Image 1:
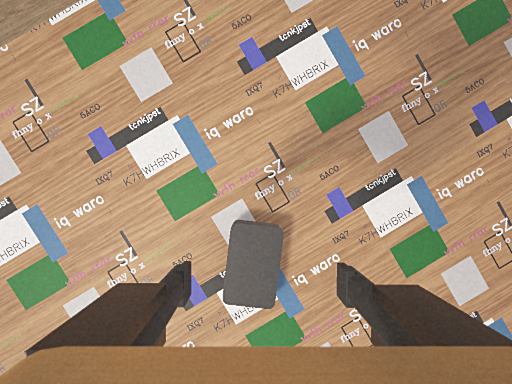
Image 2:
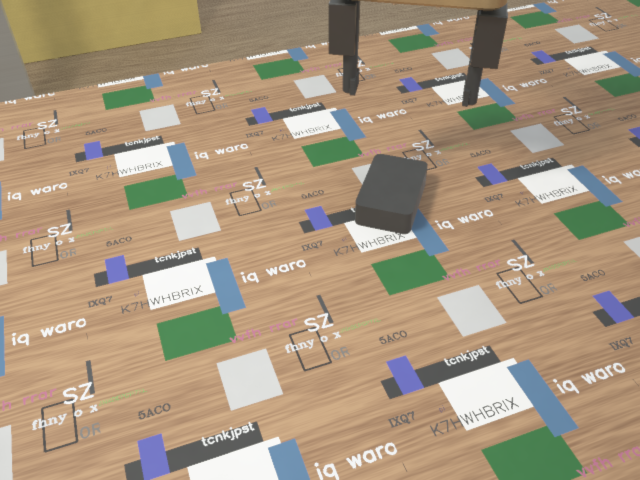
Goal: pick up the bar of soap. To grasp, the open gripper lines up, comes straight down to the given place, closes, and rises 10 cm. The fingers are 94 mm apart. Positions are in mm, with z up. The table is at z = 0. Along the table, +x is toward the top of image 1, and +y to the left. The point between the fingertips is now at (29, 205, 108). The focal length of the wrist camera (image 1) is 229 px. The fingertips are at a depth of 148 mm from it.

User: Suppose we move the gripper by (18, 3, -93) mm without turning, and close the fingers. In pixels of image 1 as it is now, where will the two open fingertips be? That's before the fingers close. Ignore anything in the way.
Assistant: (211, 225) and (301, 226)

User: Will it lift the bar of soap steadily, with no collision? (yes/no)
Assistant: yes

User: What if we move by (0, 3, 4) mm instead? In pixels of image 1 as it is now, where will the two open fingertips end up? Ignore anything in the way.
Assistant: (185, 280) and (334, 281)

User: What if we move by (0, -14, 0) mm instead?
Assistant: (212, 277) and (357, 278)

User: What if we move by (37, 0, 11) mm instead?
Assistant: (186, 223) and (343, 225)

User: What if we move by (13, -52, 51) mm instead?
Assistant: (283, 295) and (500, 296)
